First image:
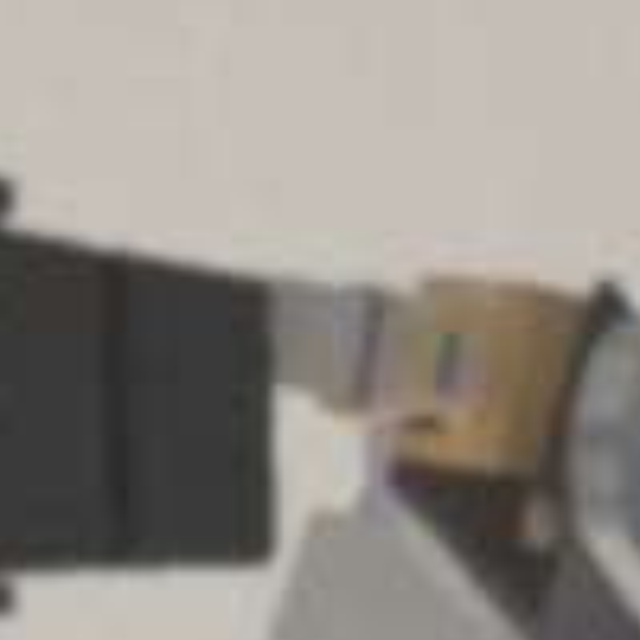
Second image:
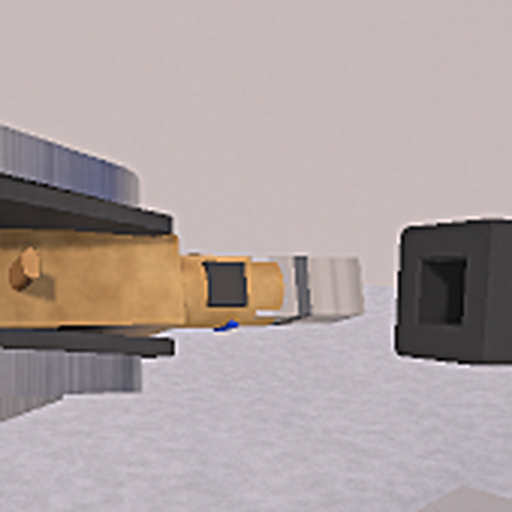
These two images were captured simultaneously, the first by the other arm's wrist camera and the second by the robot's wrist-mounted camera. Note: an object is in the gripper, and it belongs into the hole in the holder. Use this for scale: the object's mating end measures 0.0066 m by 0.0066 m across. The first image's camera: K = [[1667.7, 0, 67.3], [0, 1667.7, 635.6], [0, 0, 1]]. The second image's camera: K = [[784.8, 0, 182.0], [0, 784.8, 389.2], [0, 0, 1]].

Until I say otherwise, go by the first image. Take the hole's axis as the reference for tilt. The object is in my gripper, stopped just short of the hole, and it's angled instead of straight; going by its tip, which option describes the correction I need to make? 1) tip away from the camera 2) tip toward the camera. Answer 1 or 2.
2

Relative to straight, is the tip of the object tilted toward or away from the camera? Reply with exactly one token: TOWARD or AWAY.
AWAY

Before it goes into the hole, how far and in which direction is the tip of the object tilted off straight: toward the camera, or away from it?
1.6° away from the camera

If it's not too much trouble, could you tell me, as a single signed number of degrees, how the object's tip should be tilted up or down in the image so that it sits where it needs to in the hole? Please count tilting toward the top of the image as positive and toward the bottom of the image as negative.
-1.6°

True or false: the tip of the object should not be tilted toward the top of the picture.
True

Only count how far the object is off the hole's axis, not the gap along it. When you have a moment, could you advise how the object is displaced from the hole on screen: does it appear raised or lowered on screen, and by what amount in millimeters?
Raised, 7 mm

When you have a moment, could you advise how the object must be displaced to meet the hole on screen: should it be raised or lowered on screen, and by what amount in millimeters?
Lowered, 7 mm
